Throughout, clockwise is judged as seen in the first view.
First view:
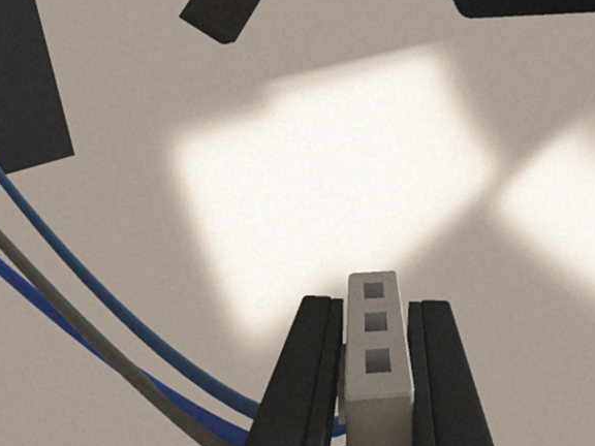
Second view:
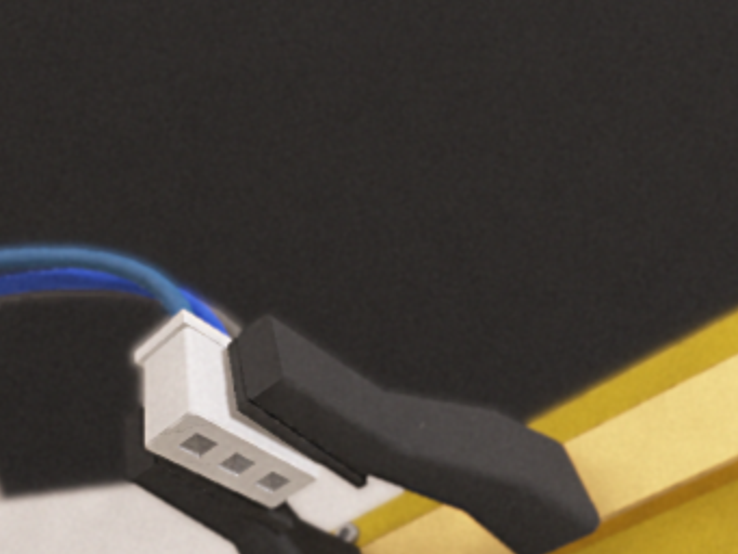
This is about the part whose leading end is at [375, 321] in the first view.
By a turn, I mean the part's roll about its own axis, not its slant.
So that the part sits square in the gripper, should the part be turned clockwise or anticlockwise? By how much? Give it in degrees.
clockwise, 5 degrees
